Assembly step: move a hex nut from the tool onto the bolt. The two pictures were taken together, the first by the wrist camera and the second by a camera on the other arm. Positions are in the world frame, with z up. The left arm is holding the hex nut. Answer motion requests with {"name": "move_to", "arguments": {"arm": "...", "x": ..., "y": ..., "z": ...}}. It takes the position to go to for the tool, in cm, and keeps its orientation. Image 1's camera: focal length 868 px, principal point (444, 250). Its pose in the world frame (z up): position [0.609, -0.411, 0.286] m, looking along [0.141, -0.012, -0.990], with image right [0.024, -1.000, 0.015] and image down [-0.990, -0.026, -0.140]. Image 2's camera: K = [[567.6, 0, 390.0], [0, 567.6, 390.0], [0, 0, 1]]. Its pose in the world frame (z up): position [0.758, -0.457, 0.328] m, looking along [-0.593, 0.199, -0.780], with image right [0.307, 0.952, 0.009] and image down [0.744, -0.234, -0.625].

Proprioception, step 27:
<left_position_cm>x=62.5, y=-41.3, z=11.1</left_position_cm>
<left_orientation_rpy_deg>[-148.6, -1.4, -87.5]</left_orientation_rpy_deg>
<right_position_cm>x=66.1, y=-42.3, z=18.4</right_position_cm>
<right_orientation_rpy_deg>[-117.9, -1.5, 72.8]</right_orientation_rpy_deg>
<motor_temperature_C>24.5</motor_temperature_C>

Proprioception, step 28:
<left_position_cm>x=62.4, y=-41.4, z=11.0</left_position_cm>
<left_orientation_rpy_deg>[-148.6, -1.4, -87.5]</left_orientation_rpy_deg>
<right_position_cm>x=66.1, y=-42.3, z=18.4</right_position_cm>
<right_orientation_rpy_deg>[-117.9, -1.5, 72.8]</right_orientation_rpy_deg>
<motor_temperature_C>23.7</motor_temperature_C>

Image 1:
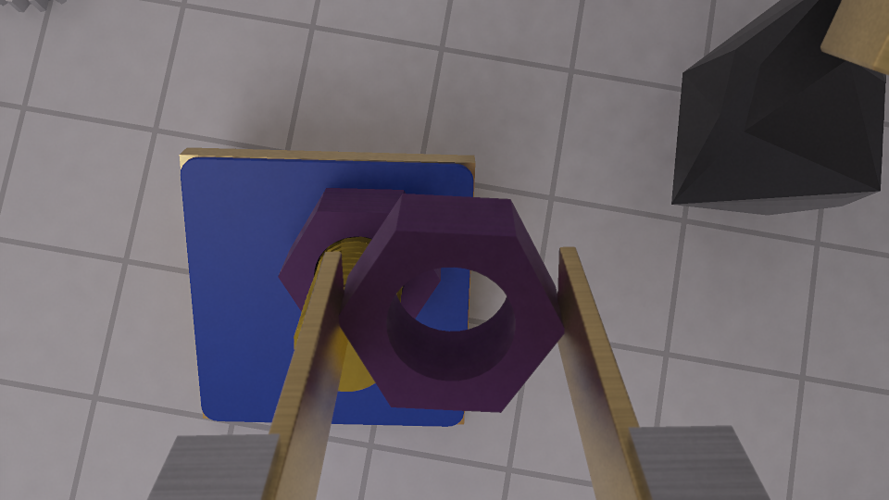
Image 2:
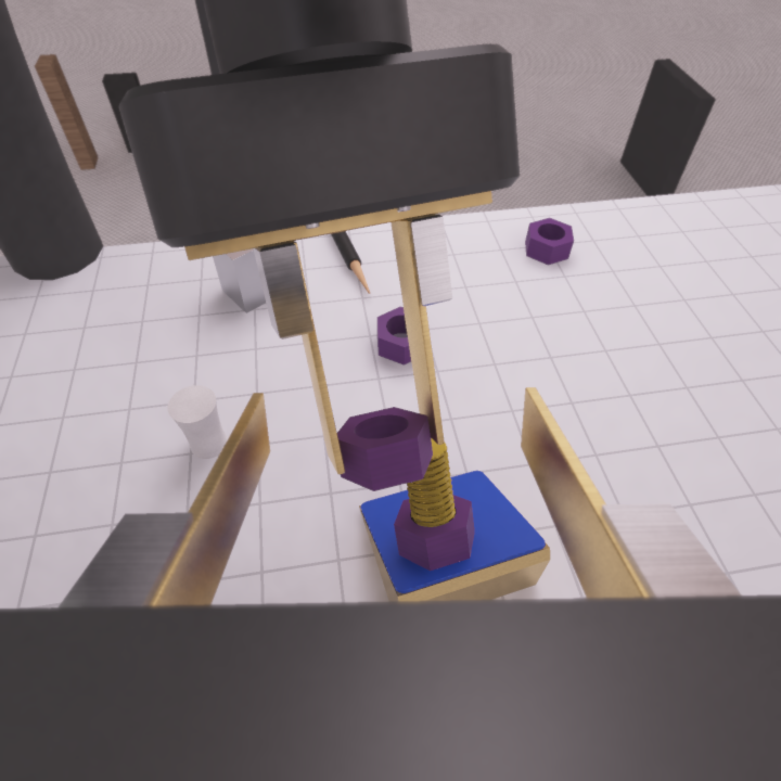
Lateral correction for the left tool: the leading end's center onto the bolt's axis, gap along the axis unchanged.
{"name": "move_to", "arguments": {"arm": "left", "x": 60.6, "y": -39.0, "z": 9.9}}
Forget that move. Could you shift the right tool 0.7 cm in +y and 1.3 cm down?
{"name": "move_to", "arguments": {"arm": "right", "x": 66.1, "y": -41.6, "z": 17.1}}
